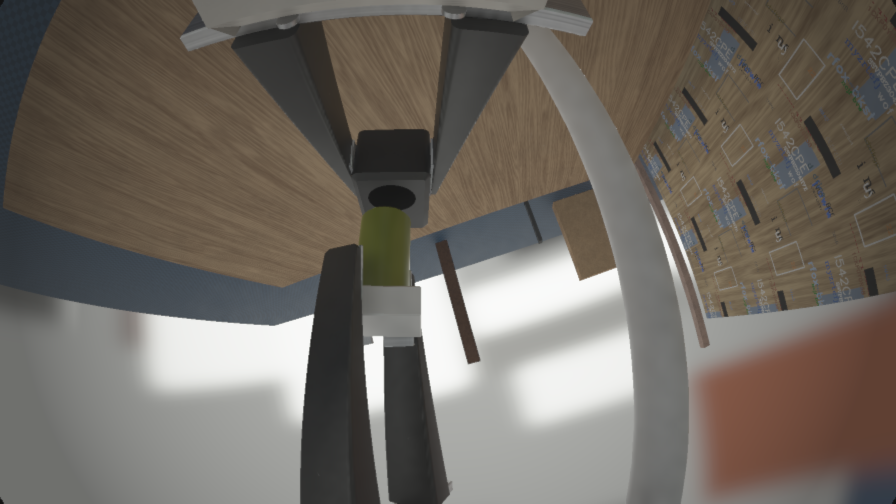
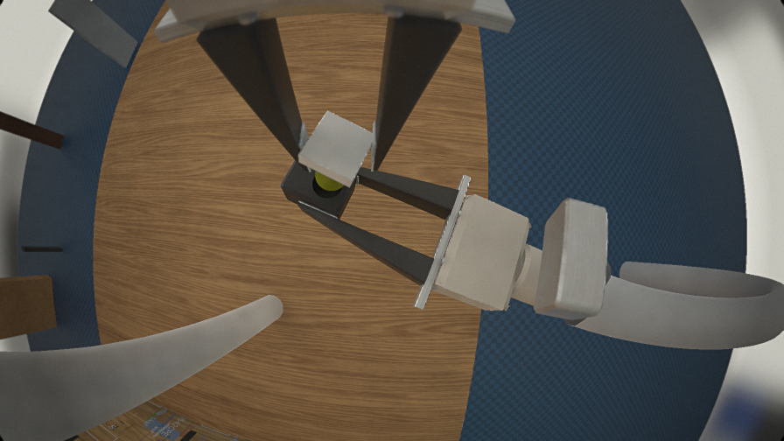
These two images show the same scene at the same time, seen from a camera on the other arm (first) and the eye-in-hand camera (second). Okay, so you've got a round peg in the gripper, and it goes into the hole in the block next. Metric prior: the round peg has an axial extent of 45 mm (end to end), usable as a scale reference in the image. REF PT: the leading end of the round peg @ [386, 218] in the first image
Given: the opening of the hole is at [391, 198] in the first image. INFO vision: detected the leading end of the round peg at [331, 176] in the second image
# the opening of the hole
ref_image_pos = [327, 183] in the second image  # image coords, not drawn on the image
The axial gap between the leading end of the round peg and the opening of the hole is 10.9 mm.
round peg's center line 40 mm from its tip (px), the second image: [338, 147]

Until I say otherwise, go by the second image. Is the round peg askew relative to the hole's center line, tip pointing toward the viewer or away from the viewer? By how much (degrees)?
away, 2°

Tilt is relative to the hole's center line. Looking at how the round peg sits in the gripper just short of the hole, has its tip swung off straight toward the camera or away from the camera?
Its tip has swung 2° away from the camera.
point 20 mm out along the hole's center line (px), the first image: [390, 241]
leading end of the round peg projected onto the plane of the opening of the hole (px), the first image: [387, 196]
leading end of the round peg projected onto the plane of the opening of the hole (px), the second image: [331, 182]

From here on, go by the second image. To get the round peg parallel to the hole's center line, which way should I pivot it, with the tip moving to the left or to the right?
right

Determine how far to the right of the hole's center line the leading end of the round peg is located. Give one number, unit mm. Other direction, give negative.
+2.5

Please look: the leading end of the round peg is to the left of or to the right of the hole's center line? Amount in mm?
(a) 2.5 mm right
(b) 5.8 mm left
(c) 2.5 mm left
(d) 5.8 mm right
a
